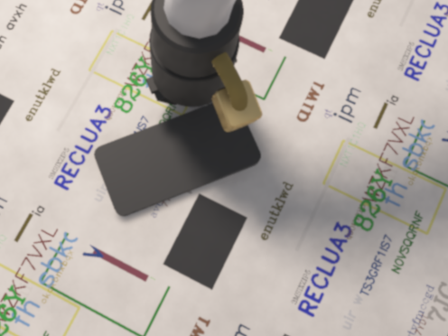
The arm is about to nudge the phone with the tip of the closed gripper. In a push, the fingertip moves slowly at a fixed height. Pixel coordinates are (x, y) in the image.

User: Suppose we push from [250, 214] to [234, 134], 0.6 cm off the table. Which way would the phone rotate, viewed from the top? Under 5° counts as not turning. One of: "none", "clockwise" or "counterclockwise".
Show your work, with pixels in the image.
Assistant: In the image, it goes mostly up.
The center of mass is at [177, 155].
The push's line passes right of the center of mass.
Pushing up, right of the center of mass, turns it counterclockwise.
Answer: counterclockwise
